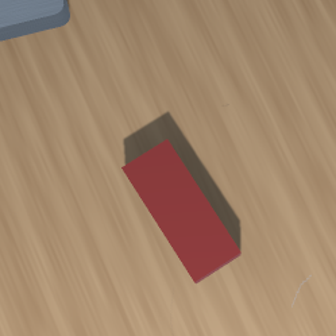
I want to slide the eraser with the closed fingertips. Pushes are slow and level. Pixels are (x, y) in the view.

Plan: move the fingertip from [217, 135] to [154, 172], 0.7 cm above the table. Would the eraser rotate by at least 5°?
Yes
